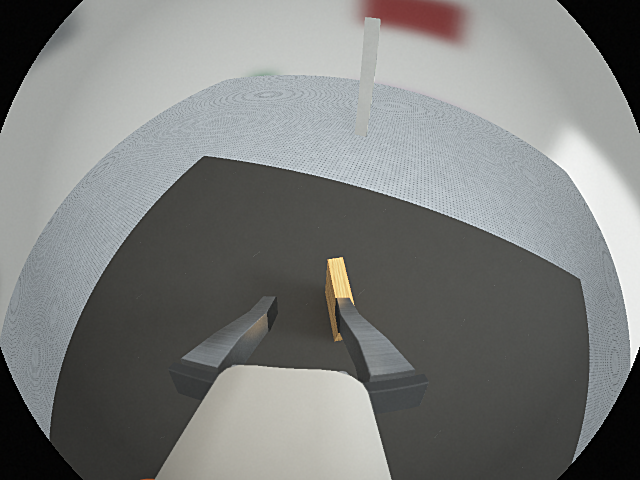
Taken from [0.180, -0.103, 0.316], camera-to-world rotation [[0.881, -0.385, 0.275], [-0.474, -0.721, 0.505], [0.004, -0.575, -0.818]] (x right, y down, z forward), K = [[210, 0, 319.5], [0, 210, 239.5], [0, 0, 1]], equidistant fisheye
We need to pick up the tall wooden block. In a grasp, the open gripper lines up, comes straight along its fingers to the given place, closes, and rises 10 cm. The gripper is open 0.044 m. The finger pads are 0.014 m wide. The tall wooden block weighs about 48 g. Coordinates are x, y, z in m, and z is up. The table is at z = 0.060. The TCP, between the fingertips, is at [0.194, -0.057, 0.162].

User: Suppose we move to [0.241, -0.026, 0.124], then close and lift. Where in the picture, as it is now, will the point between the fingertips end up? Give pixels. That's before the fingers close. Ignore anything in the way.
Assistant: [335, 270]

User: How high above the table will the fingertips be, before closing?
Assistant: 0.064 m

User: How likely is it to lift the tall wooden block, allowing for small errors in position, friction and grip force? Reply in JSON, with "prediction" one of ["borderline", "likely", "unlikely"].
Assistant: {"prediction": "likely"}

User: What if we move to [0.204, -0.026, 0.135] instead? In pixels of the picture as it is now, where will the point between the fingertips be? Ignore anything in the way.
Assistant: [302, 282]

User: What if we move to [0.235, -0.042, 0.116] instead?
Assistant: [338, 288]

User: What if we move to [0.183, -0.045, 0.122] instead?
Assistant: [293, 312]

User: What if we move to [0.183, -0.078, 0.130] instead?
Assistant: [308, 342]
